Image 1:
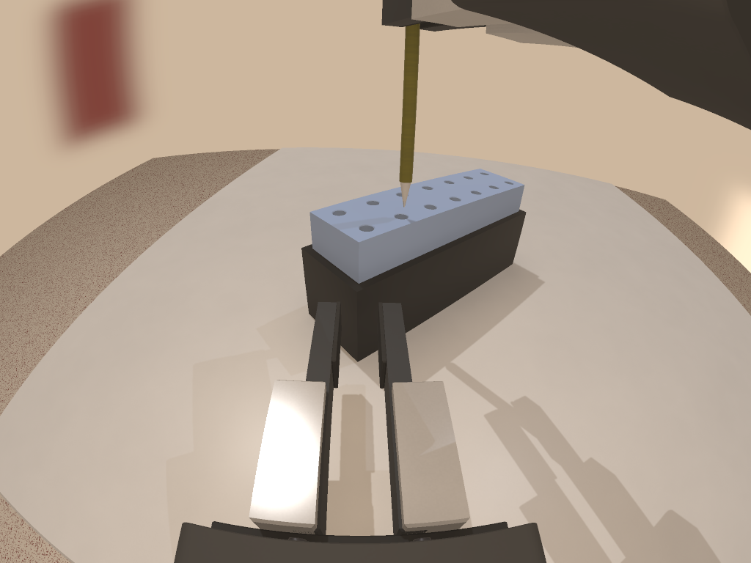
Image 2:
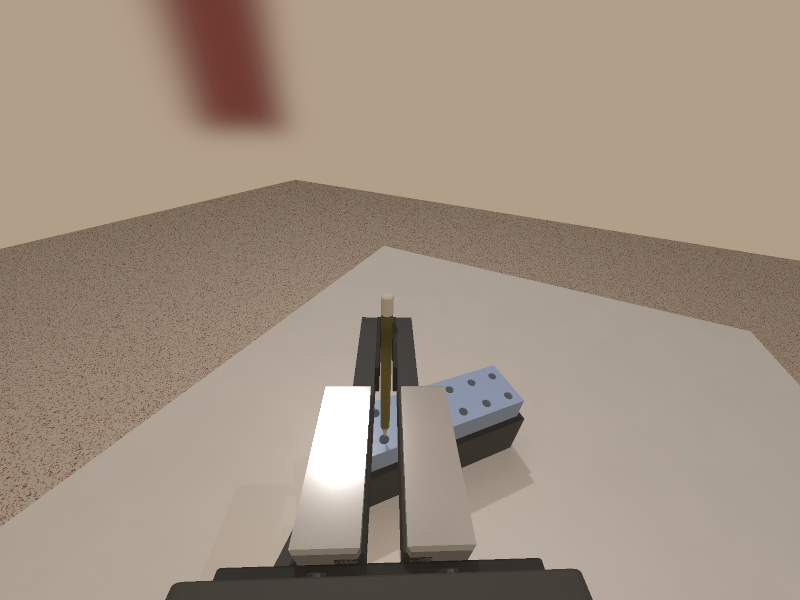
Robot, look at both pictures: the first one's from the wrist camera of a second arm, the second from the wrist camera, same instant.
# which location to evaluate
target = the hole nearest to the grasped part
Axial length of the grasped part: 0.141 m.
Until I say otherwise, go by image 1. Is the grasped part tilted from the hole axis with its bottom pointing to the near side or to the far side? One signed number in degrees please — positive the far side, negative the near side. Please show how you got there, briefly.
If it were straight, the grasped part would be seen about 67° from end-on
It's seen about 69° from end-on
Its rear end leans 69 - 67 = 2° to the far side, so its bottom points to the near side
Answer: -2

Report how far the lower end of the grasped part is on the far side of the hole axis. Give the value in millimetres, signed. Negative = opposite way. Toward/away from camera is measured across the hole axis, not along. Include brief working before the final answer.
Image 1: bottom at x=404, y=206, hole at x=401, y=216
Image 2: bottom at x=384, y=436, hole at x=384, y=439
Let g be the gap along the axis, d the offset away from image 1's camera, and s the offset to the right in image 1
s ≈ 1.2 mm
In image 1 it looks 5.6 mm out along the axis: 0.91 g + 0.41 d = 5.6
In image 2 it looks 1.8 mm out along the axis: 0.48 g + 0.78 d - 0.4 s = 1.8
Solving: g = 6.7 mm, d = -1.2 mm
Answer: -1.2

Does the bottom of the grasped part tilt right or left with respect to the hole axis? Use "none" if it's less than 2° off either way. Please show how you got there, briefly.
Bottom at x=404, y=206
50 mm back along its center line: x=408, y=121
If it were straight, that would be at x=409, y=122
The difference has a component of 1.0 px left
At about 1.88 px/mm, that's 1.0 / 1.88 = 0.5 mm
Its rear end leans asin(0.5 / 50) = 1° that way, so its bottom points right
Answer: none
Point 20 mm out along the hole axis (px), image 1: x=403, y=184
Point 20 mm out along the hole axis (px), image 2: x=384, y=426
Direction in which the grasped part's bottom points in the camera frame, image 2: [-0.04, 0.84, 0.54]
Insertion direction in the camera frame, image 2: [-0.04, 0.82, 0.56]
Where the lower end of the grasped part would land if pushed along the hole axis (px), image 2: x=384, y=441
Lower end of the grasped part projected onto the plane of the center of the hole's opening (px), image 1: x=403, y=217

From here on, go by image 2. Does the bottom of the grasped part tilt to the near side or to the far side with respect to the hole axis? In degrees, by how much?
2° to the near side

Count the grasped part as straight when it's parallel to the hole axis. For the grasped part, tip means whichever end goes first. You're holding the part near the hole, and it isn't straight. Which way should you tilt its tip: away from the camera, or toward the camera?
away
